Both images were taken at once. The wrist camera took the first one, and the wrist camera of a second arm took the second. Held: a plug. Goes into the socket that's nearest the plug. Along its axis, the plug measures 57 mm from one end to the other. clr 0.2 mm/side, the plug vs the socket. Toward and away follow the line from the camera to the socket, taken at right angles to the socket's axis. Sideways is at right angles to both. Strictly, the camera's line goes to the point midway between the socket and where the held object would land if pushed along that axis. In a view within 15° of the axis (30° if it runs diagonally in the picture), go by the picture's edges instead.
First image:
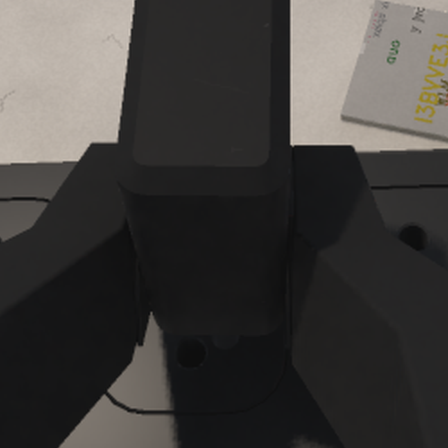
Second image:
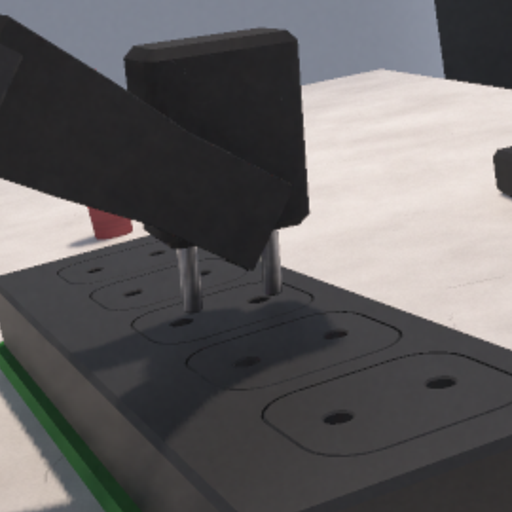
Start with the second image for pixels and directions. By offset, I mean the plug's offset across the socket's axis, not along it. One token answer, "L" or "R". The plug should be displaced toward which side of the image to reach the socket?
L

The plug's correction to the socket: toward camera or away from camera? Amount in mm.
Away from camera, 5.2 mm.

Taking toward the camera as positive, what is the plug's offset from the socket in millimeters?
5.2 mm

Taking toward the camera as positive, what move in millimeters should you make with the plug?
-5.2 mm

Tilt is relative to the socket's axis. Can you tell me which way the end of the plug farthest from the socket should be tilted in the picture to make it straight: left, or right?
Left

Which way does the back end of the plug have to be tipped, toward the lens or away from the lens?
Away from the lens

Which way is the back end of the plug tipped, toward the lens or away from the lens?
Toward the lens
